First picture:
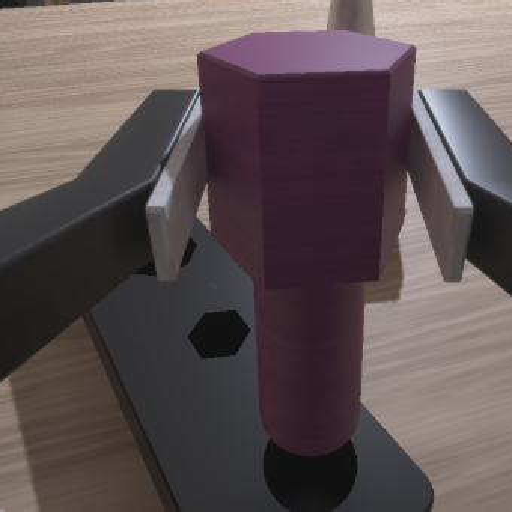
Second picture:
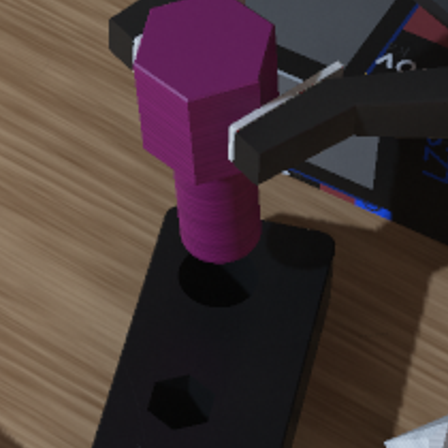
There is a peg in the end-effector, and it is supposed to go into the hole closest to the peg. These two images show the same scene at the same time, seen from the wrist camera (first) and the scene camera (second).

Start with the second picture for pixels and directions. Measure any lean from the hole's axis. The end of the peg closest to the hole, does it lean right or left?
It leans right.
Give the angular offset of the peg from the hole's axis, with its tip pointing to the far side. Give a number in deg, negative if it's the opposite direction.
4.3
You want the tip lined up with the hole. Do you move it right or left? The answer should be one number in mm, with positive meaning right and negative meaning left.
0.0
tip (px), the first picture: (309, 406)
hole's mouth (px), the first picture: (310, 460)
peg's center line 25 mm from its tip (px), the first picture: (309, 299)
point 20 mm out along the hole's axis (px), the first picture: (310, 398)
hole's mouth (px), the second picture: (218, 276)
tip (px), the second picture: (220, 230)
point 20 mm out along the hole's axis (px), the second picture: (221, 223)
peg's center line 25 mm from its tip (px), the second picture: (215, 167)
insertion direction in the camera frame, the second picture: [0.03, 0.63, 0.77]
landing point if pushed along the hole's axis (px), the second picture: (218, 276)
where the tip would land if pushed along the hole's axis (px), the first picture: (309, 460)
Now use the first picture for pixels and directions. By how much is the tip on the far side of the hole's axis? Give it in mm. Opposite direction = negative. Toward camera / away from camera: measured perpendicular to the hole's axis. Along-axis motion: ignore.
0.0
